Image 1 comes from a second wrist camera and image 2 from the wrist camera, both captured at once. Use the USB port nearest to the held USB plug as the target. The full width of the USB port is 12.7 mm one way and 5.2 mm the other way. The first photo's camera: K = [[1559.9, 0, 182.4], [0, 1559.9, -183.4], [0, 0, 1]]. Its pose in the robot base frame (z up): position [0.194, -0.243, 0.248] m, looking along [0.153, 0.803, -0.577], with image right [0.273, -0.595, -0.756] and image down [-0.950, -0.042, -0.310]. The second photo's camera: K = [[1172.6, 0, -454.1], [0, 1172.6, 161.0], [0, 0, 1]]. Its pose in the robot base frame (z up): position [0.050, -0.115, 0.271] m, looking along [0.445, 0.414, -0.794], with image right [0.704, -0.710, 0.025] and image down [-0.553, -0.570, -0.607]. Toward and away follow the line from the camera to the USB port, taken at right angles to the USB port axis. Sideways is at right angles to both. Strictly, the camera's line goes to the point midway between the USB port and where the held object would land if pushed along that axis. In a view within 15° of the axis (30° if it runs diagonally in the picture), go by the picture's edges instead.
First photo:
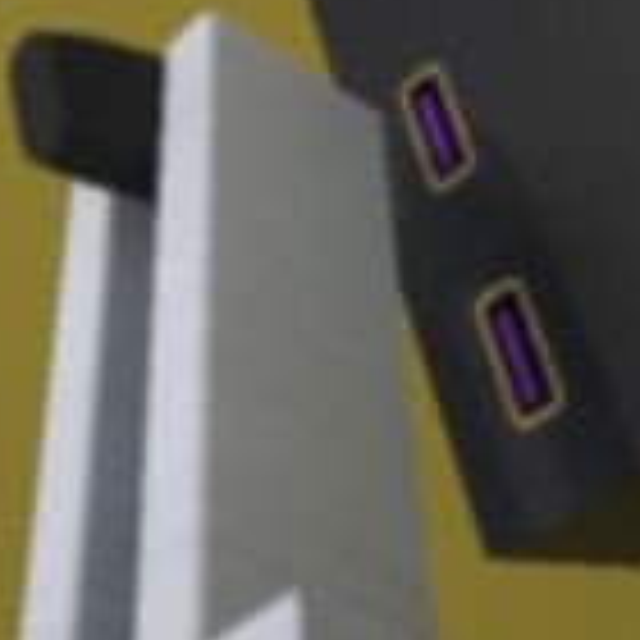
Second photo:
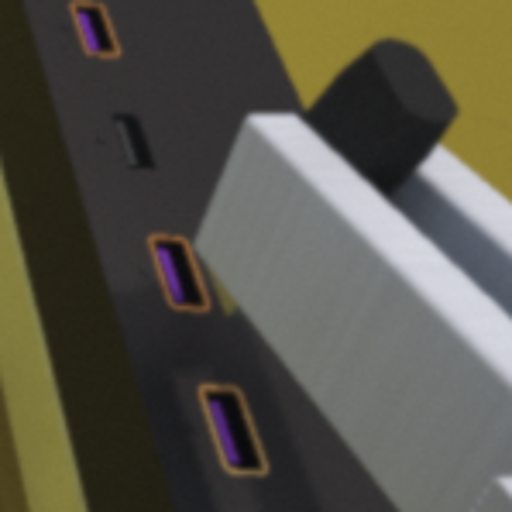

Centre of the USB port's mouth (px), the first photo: (436, 126)
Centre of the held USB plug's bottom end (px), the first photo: (381, 183)
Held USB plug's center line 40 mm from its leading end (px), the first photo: (82, 107)
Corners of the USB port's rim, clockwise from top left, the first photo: (404, 91), (435, 67), (470, 163), (437, 187)
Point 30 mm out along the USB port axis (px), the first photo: (243, 69)
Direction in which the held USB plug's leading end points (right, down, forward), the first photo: [0.76, 0.31, 0.58]
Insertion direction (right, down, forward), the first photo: [0.76, 0.31, 0.58]
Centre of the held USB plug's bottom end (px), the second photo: (226, 282)
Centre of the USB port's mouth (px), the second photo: (178, 272)
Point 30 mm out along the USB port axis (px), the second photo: (275, 158)
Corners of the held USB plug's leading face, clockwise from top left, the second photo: (197, 248), (227, 248), (257, 317), (226, 317)
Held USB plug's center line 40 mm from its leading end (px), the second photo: (387, 108)
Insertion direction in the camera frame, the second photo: [-0.02, 0.61, 0.79]
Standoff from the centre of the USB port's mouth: 1.20 cm
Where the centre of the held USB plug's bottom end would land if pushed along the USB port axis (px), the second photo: (189, 322)
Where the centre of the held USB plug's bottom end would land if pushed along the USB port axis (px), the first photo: (455, 202)

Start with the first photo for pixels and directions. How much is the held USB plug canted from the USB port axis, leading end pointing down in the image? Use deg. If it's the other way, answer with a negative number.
0

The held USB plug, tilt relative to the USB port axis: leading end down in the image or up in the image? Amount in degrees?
0°

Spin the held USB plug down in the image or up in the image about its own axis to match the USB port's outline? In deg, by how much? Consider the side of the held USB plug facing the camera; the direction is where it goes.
Down, 3°

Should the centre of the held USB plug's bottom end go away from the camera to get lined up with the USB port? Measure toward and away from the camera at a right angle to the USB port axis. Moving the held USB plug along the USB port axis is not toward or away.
Yes

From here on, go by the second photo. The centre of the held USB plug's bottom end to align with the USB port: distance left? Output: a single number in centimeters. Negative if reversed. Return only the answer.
+0.59
